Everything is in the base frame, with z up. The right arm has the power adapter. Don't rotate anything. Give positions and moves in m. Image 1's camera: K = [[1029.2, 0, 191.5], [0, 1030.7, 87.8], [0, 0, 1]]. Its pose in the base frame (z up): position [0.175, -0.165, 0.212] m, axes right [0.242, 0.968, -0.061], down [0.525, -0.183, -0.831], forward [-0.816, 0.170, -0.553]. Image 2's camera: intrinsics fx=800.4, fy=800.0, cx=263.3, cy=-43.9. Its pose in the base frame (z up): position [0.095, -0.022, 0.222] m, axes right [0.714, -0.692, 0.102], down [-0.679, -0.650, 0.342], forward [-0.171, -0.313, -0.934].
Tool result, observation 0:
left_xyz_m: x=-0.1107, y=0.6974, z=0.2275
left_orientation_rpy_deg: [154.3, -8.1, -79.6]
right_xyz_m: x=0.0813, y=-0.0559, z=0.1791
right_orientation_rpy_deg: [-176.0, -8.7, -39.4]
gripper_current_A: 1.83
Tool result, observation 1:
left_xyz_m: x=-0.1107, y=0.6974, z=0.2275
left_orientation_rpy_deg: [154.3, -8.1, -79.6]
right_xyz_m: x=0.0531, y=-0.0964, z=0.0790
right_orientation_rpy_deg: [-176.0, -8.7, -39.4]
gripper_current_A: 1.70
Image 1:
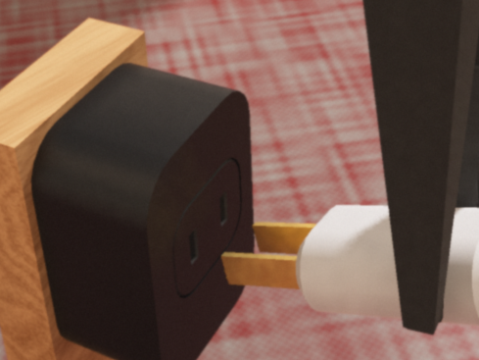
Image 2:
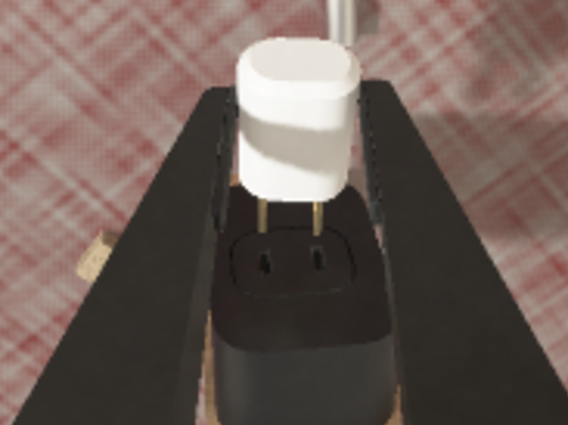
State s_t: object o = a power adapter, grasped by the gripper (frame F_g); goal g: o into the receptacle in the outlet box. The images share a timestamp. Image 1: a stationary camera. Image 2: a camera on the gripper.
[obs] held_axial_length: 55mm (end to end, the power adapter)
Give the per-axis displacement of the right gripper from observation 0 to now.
x=-0.0282, y=-0.0405, z=-0.1001

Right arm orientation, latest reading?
[-176.0, -8.7, -39.4]

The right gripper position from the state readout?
x=0.0531, y=-0.0964, z=0.0790

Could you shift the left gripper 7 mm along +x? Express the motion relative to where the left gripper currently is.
x=0.0070, y=0.0000, z=0.0000

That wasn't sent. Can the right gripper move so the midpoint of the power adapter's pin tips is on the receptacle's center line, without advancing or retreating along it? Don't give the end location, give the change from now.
x=0.0000, y=0.0000, z=0.0040
